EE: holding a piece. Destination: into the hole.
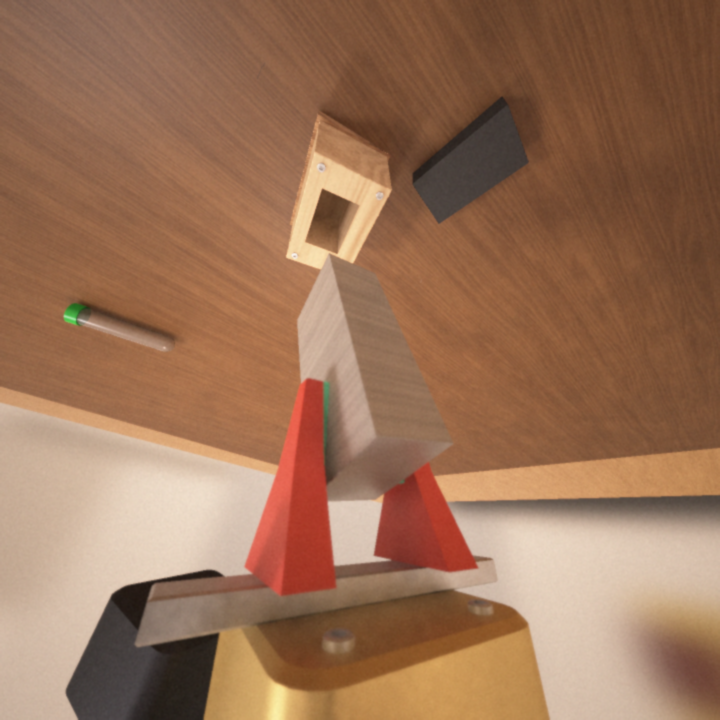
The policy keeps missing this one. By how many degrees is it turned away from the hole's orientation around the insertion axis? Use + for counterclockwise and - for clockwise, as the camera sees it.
-6°
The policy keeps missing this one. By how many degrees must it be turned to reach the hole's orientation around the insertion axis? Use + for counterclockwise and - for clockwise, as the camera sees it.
6°
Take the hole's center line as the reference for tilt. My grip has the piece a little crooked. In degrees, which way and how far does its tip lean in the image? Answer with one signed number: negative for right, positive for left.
9°
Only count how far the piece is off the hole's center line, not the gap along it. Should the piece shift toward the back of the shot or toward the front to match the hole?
Toward the back
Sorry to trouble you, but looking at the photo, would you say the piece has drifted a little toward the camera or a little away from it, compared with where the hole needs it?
toward
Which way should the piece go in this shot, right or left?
It should go left.
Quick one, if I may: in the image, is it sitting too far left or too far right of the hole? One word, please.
right
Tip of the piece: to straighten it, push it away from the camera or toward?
Toward
